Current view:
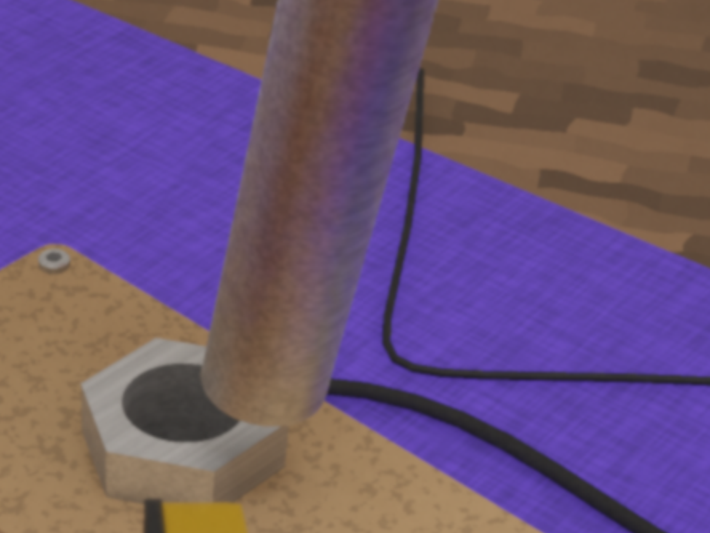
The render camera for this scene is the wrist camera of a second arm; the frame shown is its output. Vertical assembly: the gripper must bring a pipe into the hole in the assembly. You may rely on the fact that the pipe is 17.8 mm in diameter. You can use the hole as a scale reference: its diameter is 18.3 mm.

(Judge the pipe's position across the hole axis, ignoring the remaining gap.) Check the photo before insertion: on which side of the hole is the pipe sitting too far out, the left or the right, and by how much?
The right, 11.2 mm

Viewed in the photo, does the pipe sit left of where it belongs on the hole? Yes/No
No

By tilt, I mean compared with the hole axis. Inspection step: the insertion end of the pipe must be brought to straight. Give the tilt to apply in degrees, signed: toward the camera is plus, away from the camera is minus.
4°

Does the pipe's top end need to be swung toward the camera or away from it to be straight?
The top end needs to be swung away from the camera.

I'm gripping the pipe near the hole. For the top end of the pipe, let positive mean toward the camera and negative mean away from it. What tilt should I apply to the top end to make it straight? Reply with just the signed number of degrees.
-4

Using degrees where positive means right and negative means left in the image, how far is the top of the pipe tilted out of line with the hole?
7°

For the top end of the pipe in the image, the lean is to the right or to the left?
right

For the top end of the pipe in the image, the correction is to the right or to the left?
left

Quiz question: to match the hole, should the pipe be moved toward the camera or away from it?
Away from it

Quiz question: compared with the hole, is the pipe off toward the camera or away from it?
Toward it
